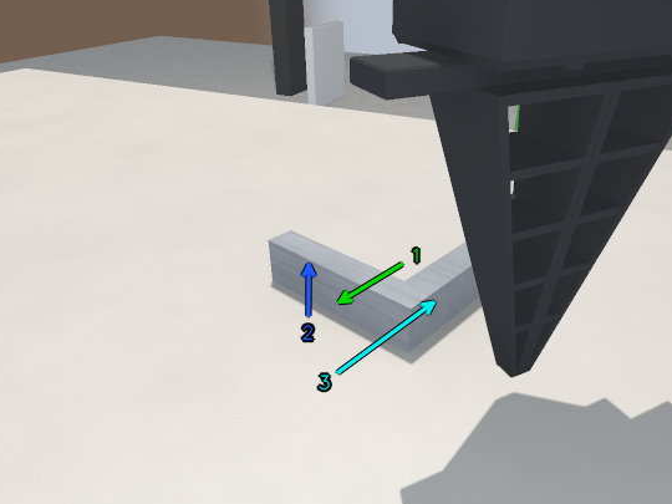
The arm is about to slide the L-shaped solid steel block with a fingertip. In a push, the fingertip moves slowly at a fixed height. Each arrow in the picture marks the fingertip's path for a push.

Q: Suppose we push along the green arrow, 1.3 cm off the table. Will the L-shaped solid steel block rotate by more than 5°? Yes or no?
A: Yes
